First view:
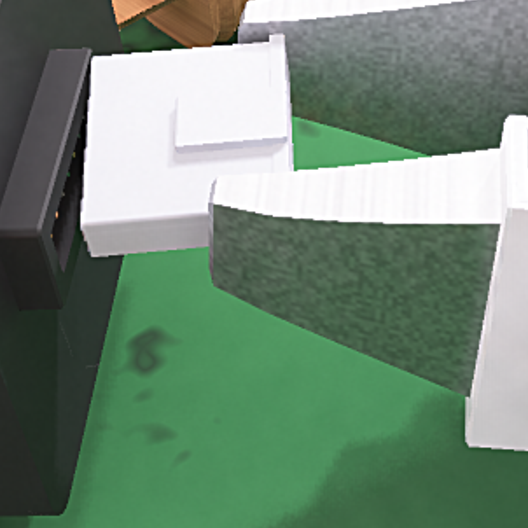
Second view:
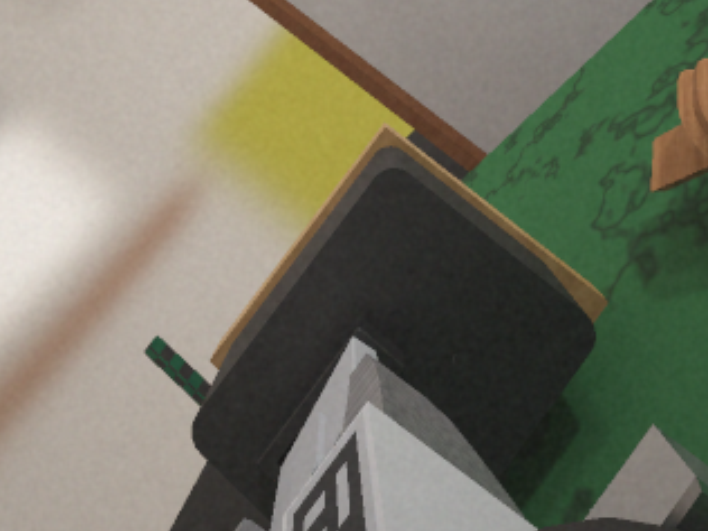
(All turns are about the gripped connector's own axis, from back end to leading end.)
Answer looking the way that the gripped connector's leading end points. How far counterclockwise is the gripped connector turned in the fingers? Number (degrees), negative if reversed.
7
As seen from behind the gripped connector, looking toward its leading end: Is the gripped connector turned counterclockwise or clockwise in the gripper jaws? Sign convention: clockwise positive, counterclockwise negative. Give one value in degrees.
-7
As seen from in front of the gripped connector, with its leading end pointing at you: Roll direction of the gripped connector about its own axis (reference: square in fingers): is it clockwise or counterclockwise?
clockwise
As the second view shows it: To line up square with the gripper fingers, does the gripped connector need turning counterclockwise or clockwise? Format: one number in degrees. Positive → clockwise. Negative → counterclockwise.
7
